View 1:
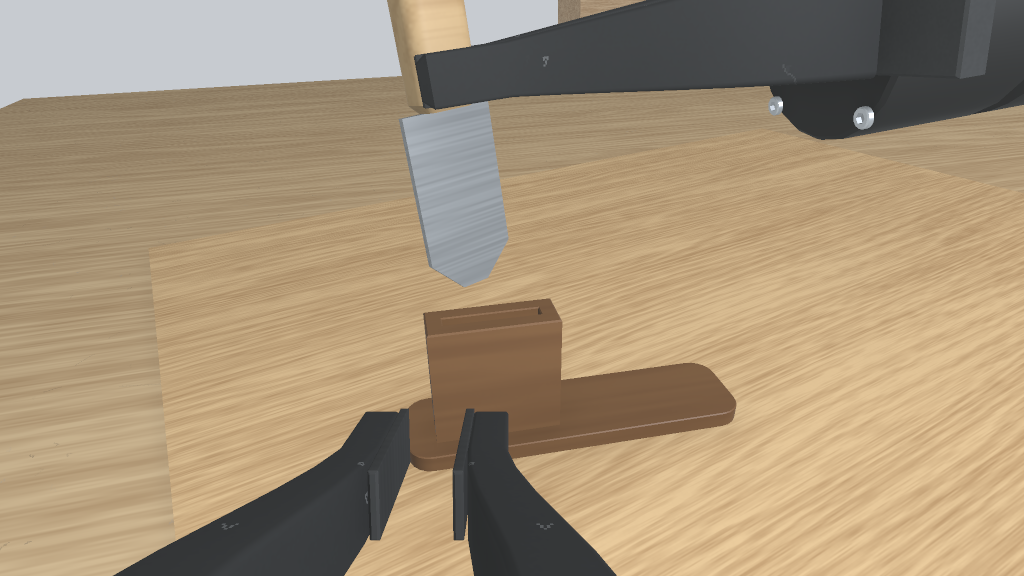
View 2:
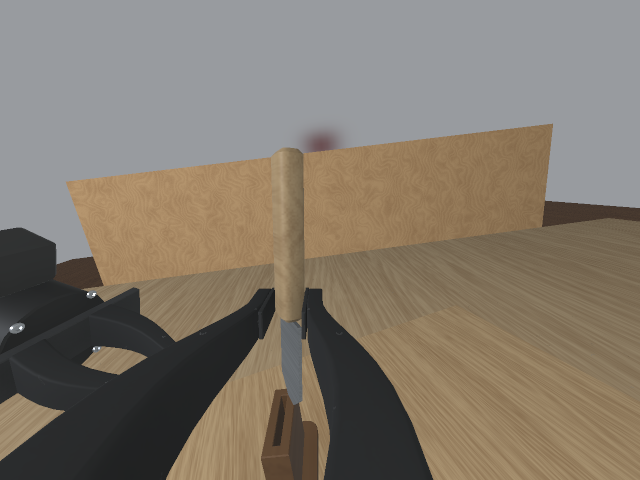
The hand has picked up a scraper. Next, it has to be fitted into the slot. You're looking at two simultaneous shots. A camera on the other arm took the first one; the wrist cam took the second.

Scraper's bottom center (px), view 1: (475, 282)
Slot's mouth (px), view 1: (491, 316)
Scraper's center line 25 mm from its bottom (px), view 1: (458, 184)
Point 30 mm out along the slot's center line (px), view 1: (487, 201)
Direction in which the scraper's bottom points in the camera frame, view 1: [0.14, 0.91, 0.38]
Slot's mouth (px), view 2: (280, 417)
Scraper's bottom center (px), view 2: (291, 399)
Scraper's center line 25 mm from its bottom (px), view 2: (290, 351)
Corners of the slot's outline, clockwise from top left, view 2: (281, 395), (287, 394), (280, 444), (272, 445)
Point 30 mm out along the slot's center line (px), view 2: (270, 364)
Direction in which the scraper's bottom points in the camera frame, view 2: [0.00, 0.99, 0.14]
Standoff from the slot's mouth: 6.9 mm
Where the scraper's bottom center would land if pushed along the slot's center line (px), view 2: (293, 410)
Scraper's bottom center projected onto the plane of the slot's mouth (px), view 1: (476, 306)
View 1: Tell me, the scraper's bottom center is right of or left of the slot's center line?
Left
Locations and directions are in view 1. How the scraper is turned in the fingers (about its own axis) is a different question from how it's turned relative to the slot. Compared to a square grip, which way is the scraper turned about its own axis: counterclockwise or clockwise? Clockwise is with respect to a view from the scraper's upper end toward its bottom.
Counterclockwise
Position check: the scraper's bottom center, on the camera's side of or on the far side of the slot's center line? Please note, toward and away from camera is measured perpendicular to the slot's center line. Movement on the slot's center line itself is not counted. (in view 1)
Far side
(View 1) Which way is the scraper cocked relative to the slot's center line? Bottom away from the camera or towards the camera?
Towards
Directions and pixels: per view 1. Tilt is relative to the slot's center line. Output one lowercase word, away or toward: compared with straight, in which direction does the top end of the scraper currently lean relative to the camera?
away
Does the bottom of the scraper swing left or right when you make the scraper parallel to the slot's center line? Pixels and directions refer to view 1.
Left
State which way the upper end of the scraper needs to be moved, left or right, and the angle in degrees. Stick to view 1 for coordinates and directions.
Right, 6.6 degrees
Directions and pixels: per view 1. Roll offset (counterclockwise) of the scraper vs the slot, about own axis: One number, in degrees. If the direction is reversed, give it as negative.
27.7
